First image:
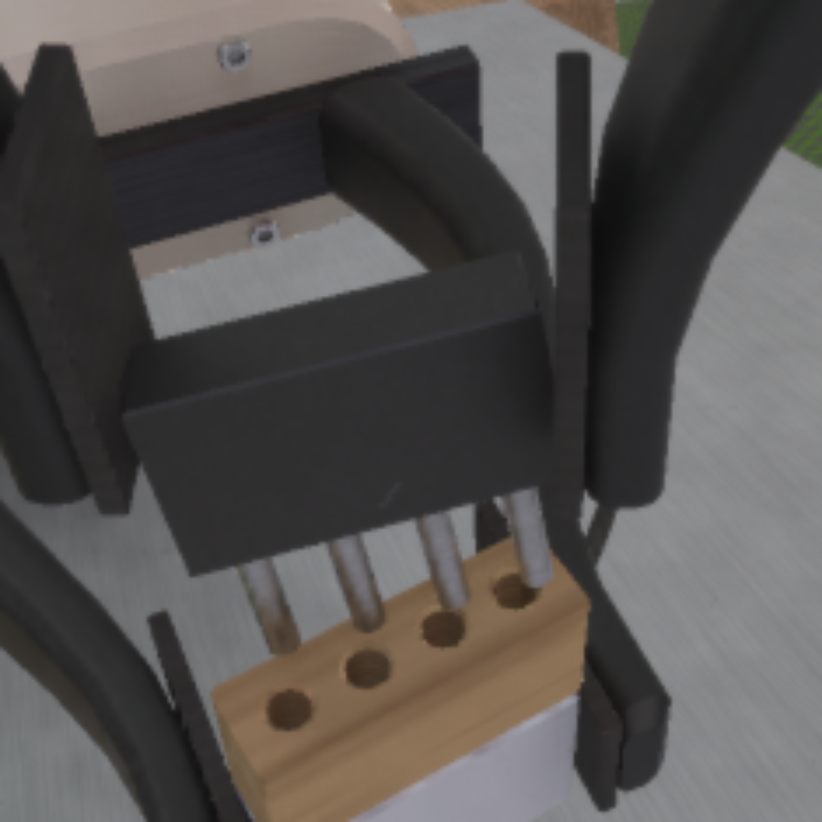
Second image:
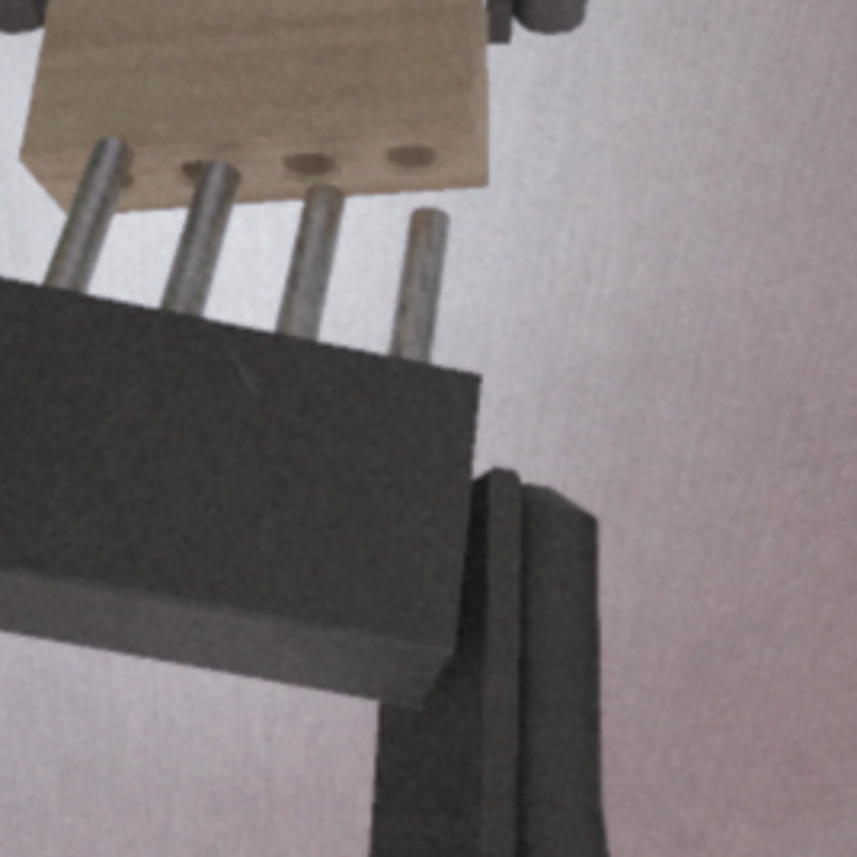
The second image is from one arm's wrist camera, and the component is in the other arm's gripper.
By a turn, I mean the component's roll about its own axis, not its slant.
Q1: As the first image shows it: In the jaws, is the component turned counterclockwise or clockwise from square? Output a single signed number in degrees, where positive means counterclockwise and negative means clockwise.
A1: 13

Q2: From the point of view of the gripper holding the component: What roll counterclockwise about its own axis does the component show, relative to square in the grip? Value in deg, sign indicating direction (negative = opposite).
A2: 13

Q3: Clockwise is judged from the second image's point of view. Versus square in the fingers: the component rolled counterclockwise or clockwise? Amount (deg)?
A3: 13° counterclockwise

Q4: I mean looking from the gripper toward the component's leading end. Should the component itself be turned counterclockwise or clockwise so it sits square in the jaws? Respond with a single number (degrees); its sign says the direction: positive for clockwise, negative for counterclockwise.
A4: 13
